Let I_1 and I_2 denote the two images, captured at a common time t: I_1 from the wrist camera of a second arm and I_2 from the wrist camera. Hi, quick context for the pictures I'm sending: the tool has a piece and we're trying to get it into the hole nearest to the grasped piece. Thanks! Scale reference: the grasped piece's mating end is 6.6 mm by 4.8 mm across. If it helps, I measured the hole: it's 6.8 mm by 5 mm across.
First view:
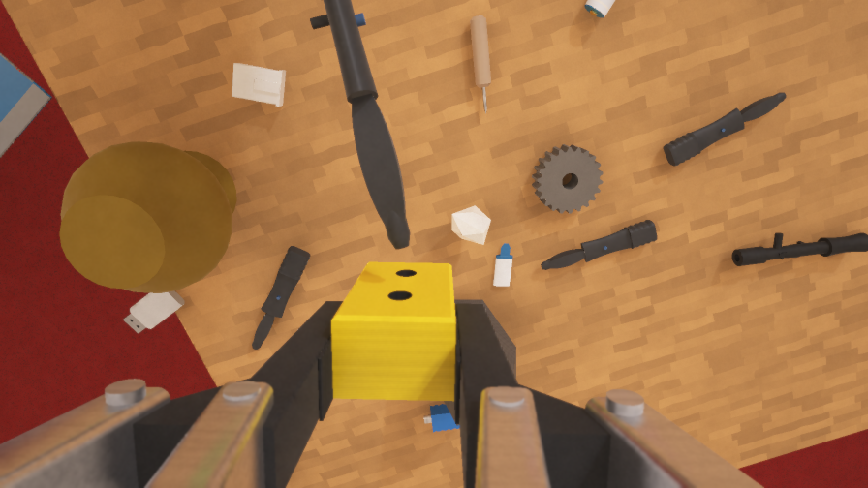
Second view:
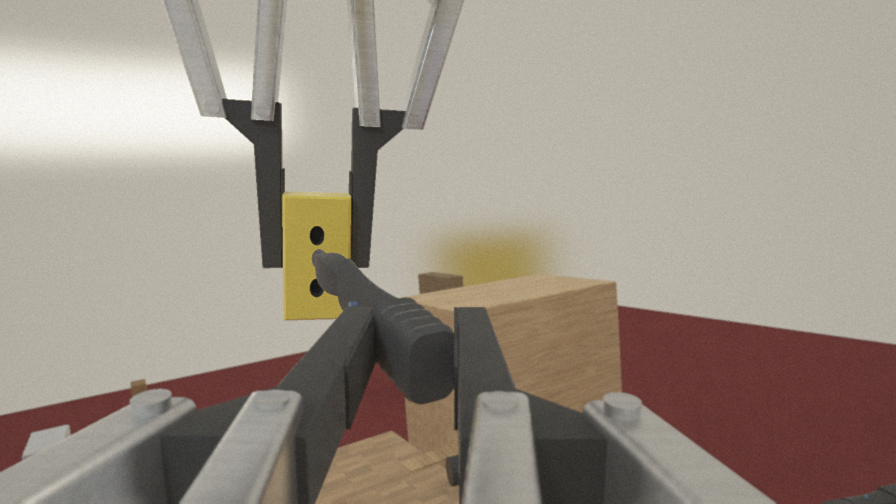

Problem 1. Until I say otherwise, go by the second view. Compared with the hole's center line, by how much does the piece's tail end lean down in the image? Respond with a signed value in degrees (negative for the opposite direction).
4

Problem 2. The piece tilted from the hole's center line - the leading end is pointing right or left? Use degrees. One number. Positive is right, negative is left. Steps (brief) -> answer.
Leading end at (316, 256)
50 mm back along its center line: (371, 308)
If it were straight, that would be at (316, 300)
The difference has a component of 54.5 px right
At about 4.26 px/mm, that's 54.5 / 4.26 = 12.8 mm
Its tail end leans asin(12.8 / 50) = 15° that way, so its leading end points left
=> -15

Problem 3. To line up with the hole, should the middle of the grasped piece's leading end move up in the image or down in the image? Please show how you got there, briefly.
Leading end at (316, 256), hole at (317, 235)
Gap along the axis ≈ 9.0 mm
Pushed straight in, it lands at (316, 251)
Its miss has a component of 15.8 px down in the image
Scale that way ≈ 2.89 px/mm
Offset = 15.8 / 2.89 = 5.5 mm
=> Up

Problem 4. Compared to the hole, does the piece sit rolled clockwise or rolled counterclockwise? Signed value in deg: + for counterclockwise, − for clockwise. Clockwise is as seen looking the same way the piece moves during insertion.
3

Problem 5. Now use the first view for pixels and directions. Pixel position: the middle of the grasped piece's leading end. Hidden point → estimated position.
(402, 247)

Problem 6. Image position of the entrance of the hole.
(400, 295)

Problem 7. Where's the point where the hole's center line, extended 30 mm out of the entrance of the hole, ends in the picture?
(400, 146)

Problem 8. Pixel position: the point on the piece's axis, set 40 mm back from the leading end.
(352, 56)

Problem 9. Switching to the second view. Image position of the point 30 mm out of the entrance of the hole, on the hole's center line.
(317, 253)

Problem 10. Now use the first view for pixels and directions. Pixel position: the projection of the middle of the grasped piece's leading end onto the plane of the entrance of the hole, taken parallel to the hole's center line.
(402, 288)
